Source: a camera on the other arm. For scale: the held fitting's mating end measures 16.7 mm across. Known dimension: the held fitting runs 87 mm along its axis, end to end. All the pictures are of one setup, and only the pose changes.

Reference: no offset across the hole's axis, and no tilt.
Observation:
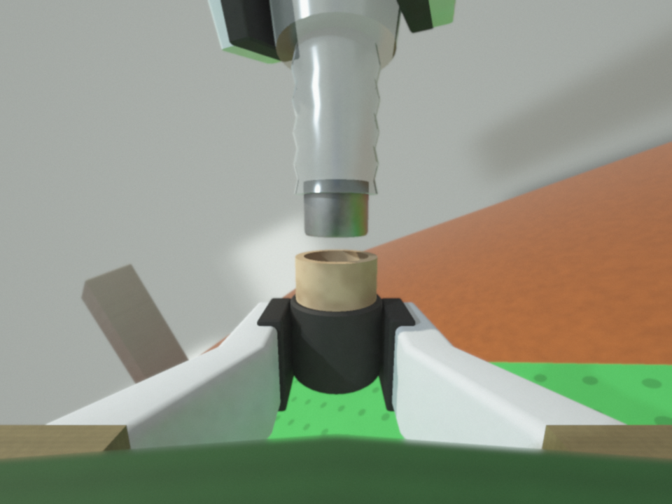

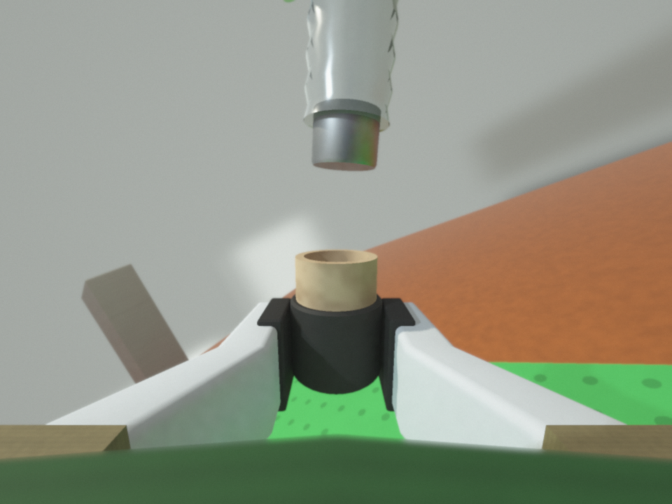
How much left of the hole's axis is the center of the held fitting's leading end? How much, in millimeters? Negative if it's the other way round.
-2

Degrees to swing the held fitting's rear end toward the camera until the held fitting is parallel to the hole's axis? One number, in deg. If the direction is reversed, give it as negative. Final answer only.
-1

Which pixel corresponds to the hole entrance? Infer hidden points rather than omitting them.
(336, 255)

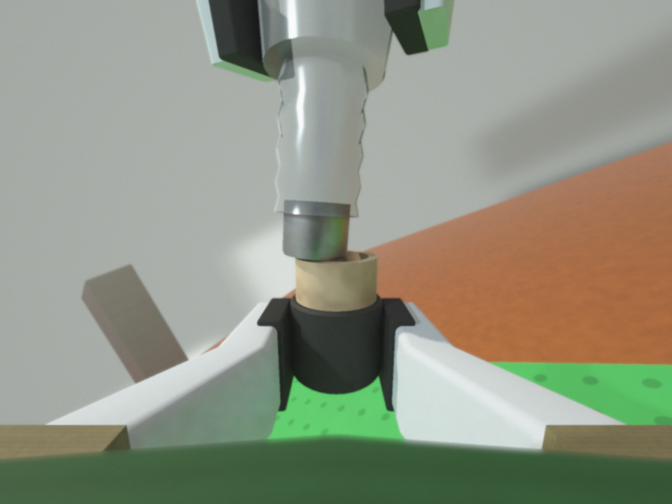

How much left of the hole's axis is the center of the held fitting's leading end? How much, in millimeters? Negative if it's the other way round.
6

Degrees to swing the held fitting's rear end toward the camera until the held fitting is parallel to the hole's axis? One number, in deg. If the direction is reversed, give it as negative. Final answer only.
0

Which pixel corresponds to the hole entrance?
(336, 255)

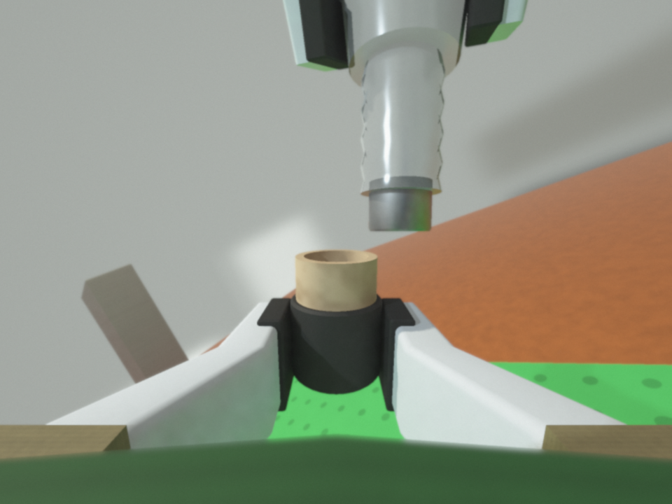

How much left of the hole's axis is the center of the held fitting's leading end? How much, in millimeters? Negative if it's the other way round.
-17

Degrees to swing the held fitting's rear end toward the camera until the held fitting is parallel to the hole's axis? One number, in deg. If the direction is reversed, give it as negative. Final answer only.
5

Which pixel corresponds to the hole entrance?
(336, 255)

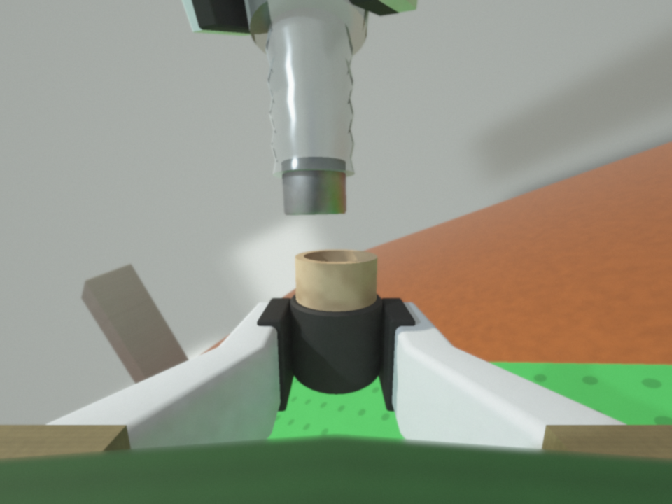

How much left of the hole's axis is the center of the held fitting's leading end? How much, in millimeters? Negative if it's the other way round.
5

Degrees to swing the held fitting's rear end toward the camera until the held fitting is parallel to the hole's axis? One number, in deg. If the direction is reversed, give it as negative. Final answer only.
1

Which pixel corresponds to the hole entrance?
(336, 255)

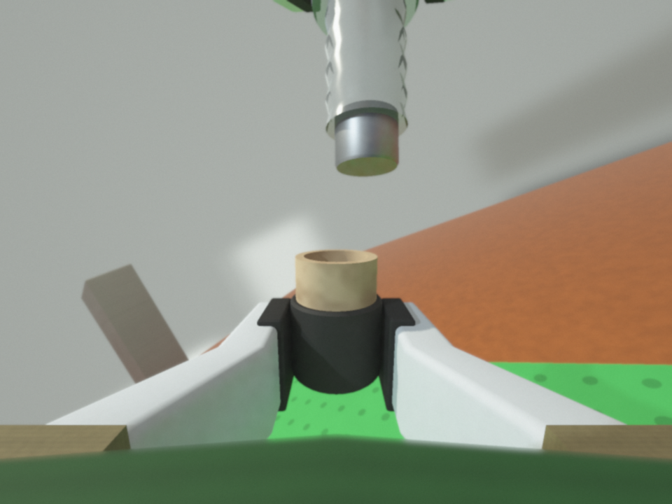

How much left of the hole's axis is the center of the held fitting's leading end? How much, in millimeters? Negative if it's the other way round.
-8

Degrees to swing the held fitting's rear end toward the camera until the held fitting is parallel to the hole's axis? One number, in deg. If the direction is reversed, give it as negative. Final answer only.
10

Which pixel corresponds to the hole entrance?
(336, 255)

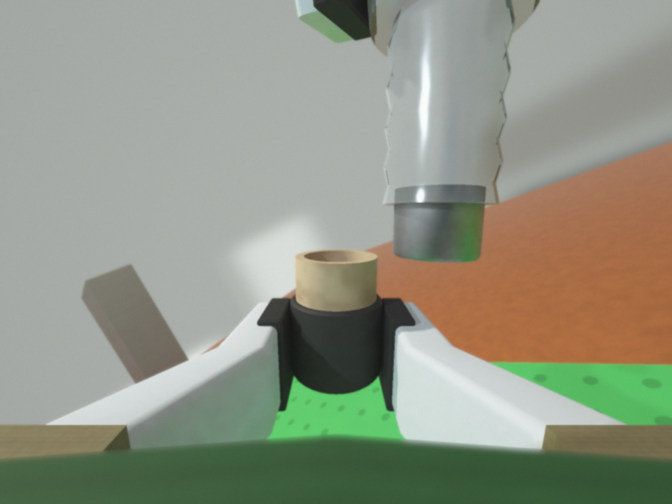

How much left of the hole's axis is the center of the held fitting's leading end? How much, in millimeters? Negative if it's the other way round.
-22

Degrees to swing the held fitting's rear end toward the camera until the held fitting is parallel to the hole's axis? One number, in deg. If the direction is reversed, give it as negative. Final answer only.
2

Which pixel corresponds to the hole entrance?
(336, 255)

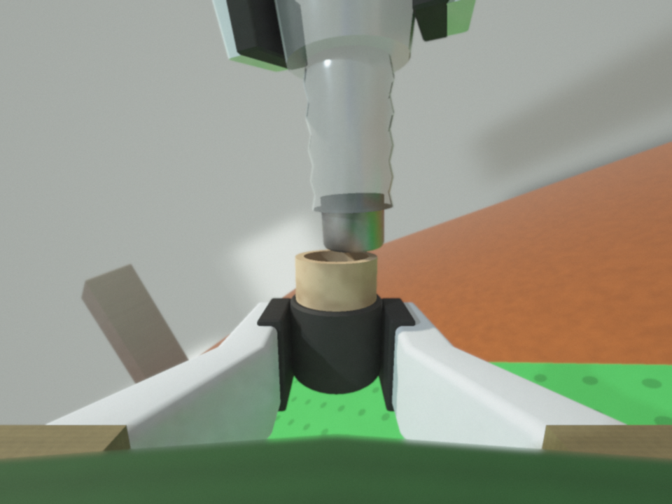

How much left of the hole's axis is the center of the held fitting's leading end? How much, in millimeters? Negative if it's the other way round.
-5

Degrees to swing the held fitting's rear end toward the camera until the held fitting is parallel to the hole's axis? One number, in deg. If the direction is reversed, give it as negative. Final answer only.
-7

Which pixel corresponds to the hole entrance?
(336, 255)
